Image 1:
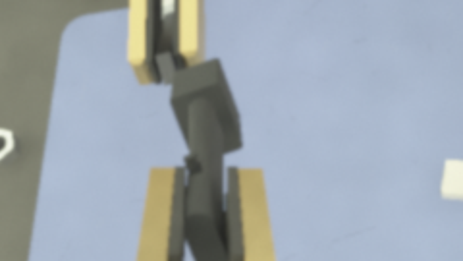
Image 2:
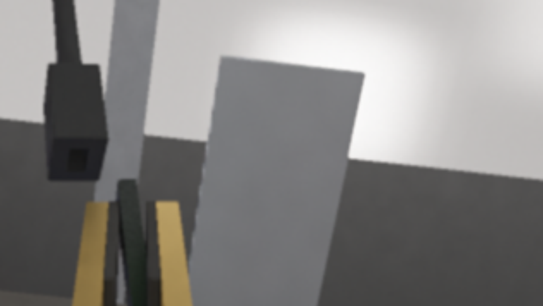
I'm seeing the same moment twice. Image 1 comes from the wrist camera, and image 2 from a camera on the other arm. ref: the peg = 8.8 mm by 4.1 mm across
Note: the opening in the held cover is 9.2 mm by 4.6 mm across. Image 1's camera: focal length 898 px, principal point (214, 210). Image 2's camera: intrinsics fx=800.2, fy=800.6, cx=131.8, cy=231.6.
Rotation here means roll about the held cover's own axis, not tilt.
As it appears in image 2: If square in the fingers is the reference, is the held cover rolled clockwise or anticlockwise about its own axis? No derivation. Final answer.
clockwise
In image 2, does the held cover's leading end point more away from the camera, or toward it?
toward
